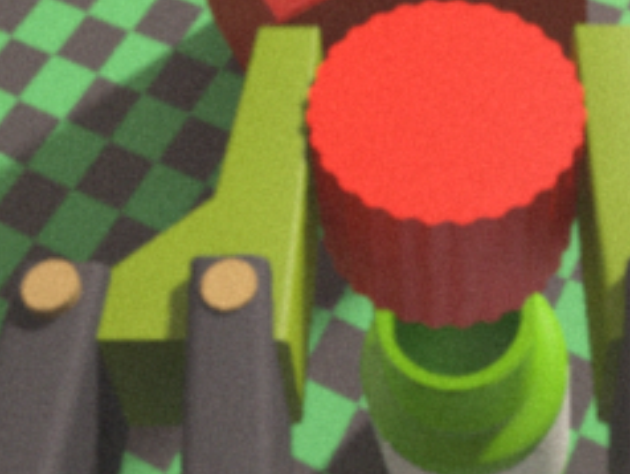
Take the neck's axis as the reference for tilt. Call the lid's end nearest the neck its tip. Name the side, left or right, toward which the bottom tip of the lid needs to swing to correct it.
right
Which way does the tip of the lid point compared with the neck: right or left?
Left
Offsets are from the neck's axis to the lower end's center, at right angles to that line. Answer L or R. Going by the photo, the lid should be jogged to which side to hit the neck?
L
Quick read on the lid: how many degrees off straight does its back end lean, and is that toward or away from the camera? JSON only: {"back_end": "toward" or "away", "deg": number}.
{"back_end": "away", "deg": 6.2}
